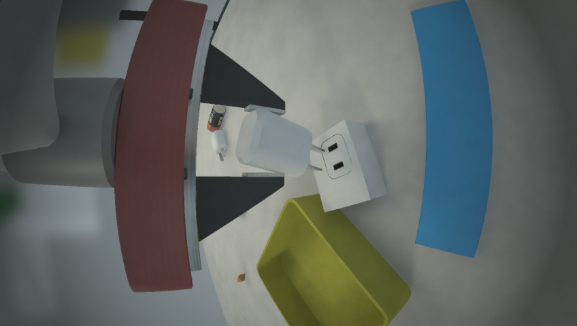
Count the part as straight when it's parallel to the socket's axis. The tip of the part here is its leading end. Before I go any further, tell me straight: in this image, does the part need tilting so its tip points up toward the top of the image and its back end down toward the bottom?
Yes
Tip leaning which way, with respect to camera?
Away from the camera.
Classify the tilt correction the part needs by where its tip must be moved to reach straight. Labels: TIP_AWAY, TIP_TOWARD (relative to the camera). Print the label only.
TIP_TOWARD
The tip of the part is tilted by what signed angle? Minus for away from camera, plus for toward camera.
-2°
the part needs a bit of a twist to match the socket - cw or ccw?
ccw
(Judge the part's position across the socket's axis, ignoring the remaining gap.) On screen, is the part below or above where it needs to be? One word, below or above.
below
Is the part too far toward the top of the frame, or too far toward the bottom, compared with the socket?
Too far toward the bottom
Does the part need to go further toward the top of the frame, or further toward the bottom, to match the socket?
Further toward the top
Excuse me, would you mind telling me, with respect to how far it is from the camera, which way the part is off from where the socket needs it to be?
Too far from the camera
